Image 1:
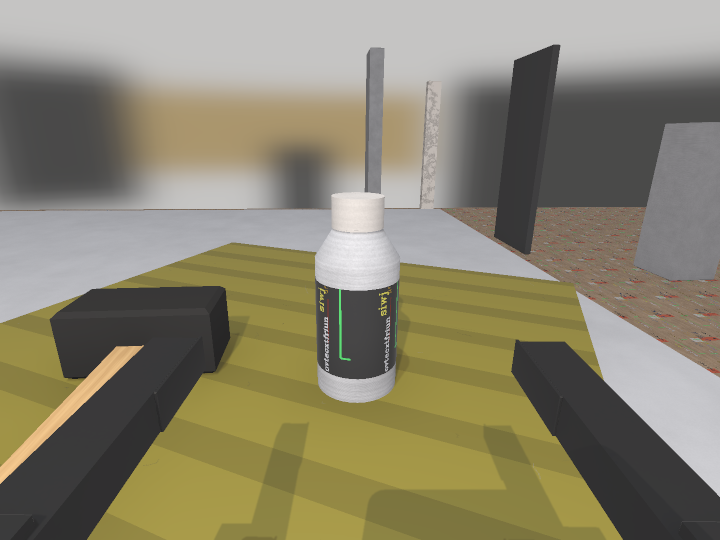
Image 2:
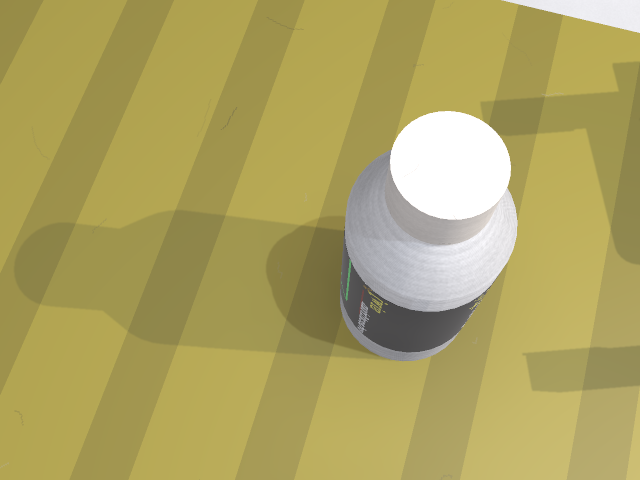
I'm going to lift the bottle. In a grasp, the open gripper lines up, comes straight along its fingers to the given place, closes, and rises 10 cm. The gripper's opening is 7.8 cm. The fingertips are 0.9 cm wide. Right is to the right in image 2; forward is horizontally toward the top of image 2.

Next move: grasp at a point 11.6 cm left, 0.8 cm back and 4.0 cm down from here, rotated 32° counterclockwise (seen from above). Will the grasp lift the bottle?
Yes
